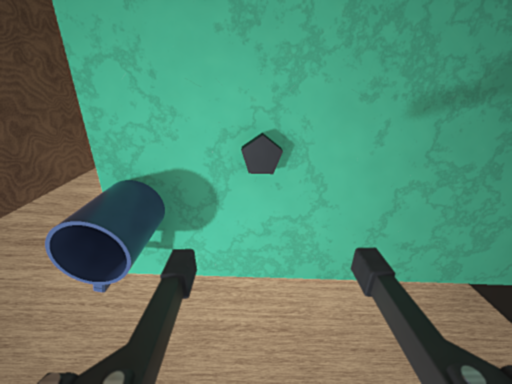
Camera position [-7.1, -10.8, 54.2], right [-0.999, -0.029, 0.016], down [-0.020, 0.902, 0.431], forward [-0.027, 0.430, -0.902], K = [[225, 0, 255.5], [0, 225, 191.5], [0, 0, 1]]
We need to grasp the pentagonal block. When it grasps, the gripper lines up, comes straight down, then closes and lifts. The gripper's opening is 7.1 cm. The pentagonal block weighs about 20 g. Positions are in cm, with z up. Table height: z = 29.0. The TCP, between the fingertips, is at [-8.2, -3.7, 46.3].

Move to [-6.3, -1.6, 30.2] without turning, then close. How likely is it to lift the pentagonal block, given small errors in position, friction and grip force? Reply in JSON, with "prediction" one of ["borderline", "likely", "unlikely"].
{"prediction": "unlikely"}

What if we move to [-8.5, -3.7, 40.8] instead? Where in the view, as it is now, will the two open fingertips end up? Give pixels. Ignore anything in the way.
[218, 202] and [323, 201]

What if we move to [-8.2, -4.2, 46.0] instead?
[196, 246] and [352, 245]

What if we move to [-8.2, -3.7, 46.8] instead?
[193, 268] and [356, 266]

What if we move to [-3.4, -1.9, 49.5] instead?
[41, 361] and [242, 358]

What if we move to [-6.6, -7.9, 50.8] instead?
[37, 257] and [411, 254]

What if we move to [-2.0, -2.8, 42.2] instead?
[111, 224] and [224, 223]

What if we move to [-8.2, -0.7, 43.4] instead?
[210, 265] and [323, 264]

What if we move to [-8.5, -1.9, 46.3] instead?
[203, 289] and [348, 287]
